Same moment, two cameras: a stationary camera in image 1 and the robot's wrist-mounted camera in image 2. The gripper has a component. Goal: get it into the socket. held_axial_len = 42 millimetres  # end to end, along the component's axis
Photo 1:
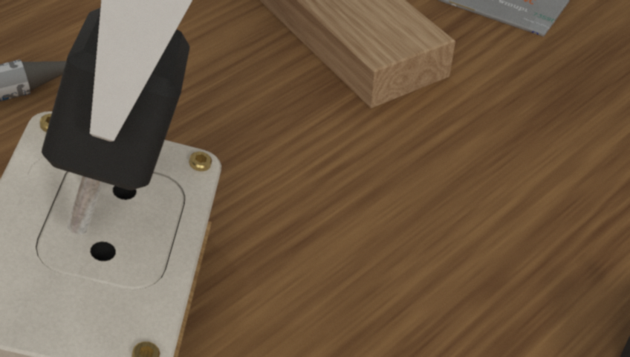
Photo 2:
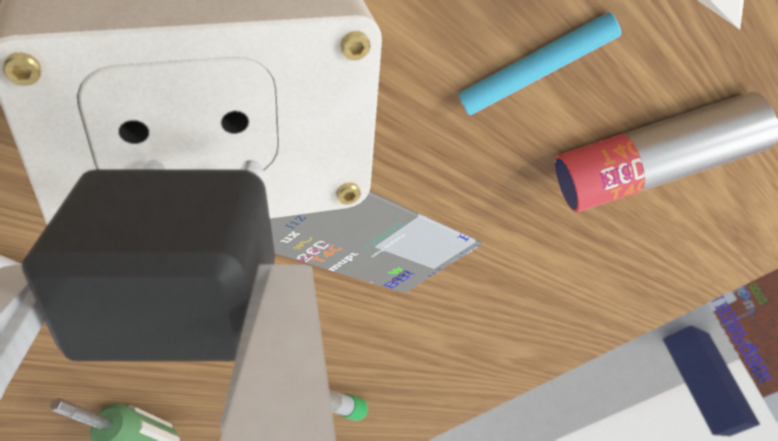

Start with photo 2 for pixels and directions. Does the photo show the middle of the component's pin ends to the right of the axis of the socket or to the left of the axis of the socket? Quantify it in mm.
Right, 3 mm
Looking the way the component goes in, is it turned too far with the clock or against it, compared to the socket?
Against it
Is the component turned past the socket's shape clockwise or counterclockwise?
counterclockwise
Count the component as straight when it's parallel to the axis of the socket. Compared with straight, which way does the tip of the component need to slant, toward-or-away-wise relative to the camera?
Toward the camera
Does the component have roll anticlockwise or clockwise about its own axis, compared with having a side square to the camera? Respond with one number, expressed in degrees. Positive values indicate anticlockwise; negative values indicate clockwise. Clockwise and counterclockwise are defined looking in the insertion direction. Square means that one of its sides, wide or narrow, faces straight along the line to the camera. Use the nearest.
28
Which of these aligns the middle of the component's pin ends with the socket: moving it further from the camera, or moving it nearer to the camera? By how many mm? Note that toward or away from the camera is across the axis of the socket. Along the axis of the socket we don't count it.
Nearer, 7 mm
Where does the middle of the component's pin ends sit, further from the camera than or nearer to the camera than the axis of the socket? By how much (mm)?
Further, 7 mm
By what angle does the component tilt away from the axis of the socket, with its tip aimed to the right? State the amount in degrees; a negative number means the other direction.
17
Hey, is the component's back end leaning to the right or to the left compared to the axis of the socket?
Left
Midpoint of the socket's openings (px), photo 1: [114, 220]
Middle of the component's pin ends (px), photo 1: [84, 206]
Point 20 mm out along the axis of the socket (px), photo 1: [122, 160]
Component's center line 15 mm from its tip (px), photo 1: [101, 150]
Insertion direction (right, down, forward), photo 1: [-0.25, 0.68, 0.70]
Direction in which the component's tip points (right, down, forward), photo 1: [-0.36, 0.82, 0.45]
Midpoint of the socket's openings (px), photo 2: [185, 127]
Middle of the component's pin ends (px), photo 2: [204, 167]
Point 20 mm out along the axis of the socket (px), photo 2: [193, 193]
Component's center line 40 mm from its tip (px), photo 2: [143, 312]
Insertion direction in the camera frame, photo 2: [-0.28, -0.67, 0.69]
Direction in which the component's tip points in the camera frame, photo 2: [0.00, -0.60, 0.80]
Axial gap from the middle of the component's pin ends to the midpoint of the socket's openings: 5 mm
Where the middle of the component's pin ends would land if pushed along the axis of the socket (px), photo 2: [202, 152]
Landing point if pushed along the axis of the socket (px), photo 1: [82, 220]
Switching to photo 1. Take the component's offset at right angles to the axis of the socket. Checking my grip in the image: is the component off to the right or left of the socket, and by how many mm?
Left, 7 mm
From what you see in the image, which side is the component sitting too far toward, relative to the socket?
The left
